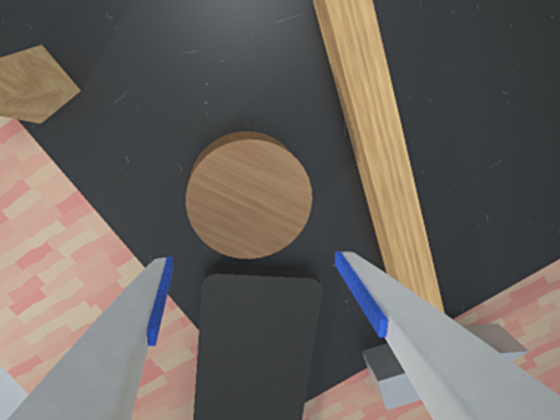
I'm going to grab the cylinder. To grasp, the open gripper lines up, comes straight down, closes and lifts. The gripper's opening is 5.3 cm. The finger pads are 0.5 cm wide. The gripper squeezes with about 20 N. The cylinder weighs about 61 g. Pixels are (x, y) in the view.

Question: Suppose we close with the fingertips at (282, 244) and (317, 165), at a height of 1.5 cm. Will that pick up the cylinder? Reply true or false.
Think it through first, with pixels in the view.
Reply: Way in: clear.
The fingers overlap it by 1.1 cm from their tips.
They only catch its edge, so the first finger pushes it aside.
Answer: false
